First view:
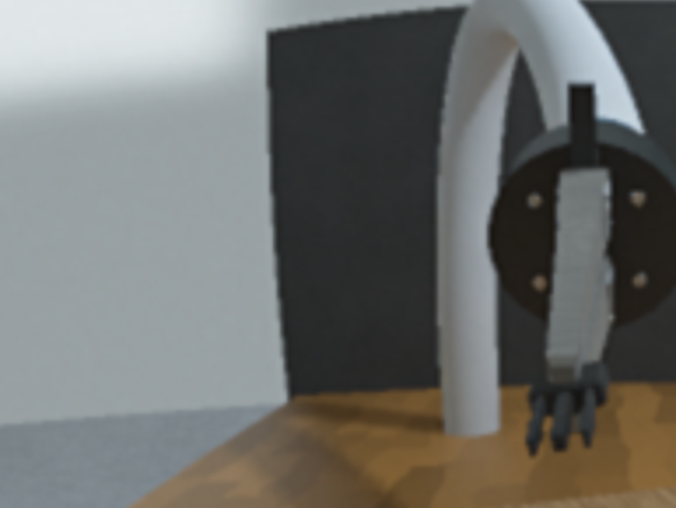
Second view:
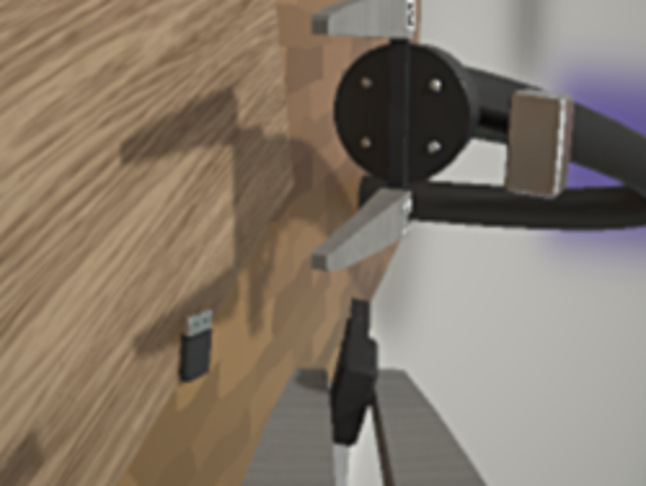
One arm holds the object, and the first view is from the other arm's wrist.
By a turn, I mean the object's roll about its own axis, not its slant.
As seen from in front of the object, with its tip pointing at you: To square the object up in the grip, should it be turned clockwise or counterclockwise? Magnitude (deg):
10 degrees clockwise

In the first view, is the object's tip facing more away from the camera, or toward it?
toward
